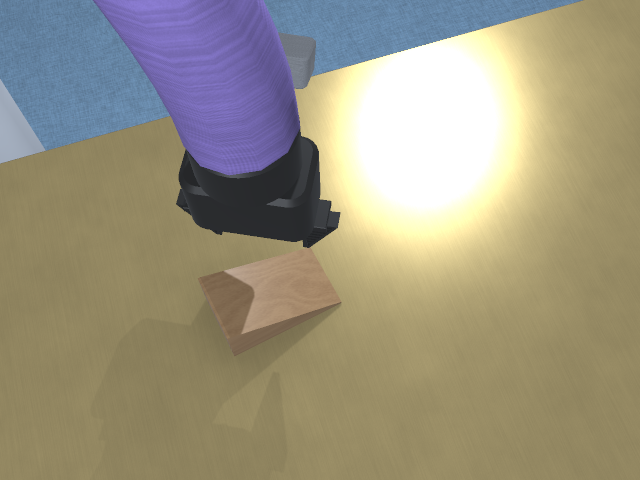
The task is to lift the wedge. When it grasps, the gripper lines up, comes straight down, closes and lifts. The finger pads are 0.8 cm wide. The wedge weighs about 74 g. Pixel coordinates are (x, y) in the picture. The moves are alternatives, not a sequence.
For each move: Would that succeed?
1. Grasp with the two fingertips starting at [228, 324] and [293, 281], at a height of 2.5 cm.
No.
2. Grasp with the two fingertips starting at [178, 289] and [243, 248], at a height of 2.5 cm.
No.
